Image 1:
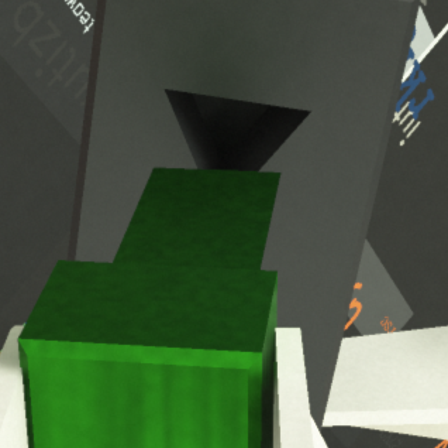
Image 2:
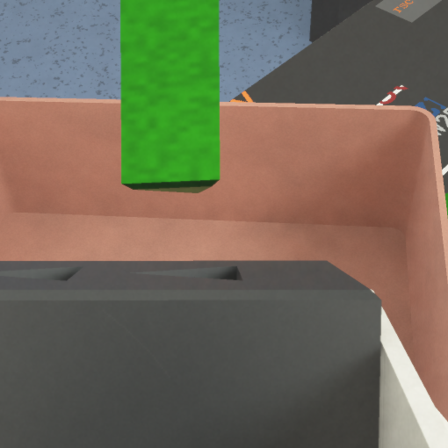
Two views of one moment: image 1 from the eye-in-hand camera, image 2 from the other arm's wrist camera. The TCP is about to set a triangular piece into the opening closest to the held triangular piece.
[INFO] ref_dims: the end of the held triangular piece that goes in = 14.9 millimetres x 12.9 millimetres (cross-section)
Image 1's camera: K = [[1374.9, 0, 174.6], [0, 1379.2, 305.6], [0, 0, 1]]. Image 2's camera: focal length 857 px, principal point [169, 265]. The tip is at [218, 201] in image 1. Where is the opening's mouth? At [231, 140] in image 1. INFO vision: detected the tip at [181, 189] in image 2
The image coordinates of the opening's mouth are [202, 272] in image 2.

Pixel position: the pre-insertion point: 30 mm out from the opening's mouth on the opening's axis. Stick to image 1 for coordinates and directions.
[227, 246]

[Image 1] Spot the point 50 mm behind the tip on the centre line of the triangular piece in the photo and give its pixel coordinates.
[147, 432]

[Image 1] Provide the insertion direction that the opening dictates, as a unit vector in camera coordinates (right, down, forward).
[0.05, -0.48, 0.88]

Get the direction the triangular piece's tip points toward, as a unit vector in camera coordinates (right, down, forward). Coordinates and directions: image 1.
[0.15, -0.46, 0.87]

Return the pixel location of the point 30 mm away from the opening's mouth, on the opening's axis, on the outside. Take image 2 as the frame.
[202, 60]

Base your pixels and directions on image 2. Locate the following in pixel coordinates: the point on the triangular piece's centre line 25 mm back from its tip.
[179, 15]

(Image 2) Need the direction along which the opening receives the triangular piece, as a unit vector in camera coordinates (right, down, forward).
[0.01, 0.99, 0.11]

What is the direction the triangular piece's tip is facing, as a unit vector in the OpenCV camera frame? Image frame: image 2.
[0.01, 1.00, 0.00]

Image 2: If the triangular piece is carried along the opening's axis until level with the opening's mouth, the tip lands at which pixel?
[181, 272]

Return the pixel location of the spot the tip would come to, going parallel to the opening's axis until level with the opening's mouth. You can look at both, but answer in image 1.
[219, 162]

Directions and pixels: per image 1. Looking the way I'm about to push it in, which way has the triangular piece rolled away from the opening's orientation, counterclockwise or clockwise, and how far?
Counterclockwise, 9°.

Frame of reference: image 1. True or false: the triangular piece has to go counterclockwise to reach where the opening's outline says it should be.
False.

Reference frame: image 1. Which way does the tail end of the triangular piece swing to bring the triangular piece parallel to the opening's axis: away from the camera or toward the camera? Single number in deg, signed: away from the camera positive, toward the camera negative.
0

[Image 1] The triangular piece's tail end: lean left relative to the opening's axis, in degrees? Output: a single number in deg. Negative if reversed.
+6

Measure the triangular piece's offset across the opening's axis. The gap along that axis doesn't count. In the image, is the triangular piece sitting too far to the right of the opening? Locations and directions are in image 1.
No

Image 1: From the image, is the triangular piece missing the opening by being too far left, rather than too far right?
Yes

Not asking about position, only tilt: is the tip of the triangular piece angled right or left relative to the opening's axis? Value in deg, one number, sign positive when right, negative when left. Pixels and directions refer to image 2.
0
